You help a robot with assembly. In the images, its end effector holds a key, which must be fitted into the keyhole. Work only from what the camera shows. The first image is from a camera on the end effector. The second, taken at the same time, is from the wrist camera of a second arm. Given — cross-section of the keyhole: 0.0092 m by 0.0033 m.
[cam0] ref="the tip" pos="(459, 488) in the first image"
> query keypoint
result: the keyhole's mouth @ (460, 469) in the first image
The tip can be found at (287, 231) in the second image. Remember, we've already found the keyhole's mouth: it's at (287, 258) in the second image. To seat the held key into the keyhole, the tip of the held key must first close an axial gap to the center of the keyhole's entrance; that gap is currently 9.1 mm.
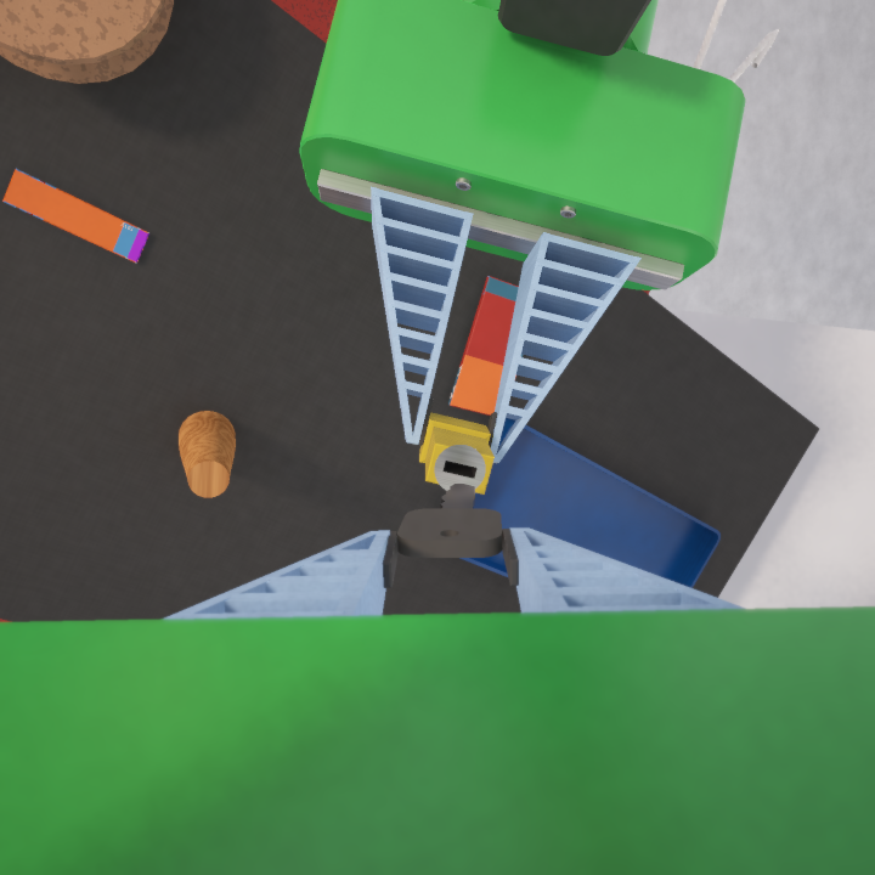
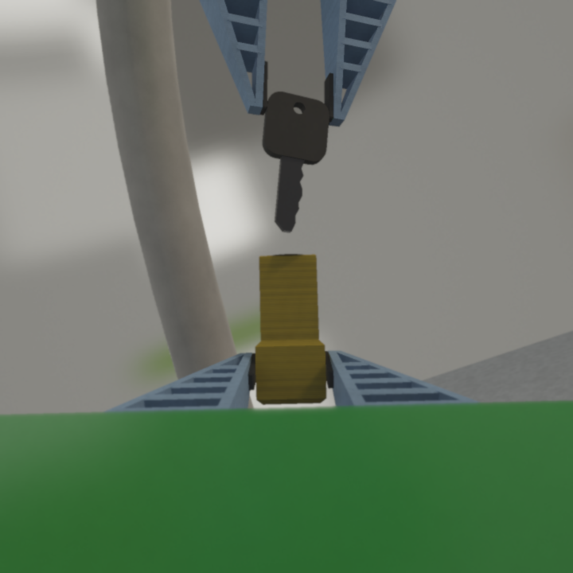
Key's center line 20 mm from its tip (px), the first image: (455, 510)
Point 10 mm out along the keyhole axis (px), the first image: (462, 479)
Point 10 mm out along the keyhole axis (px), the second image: (286, 226)
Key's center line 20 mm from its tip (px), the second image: (292, 172)
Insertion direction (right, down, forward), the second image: [0.03, 0.99, -0.10]
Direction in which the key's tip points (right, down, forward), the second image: [-0.09, 0.99, -0.10]
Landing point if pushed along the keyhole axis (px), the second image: (287, 259)
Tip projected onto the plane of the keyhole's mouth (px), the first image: (457, 479)
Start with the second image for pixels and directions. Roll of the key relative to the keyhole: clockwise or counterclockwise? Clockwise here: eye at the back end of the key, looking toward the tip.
Counterclockwise
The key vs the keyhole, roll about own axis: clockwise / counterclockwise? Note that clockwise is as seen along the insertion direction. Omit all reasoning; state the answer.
Counterclockwise
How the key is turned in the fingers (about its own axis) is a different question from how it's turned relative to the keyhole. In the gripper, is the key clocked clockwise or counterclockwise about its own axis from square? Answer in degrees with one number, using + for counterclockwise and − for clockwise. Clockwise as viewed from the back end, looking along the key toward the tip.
0.0
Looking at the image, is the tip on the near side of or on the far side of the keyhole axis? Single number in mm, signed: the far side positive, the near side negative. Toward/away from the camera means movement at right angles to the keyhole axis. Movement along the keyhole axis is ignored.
2.9
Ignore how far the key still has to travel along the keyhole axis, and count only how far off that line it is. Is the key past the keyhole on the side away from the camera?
Yes
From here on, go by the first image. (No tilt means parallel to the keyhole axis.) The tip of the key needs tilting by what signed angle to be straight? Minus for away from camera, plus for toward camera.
+2.8°
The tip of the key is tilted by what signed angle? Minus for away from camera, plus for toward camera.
-2.8°
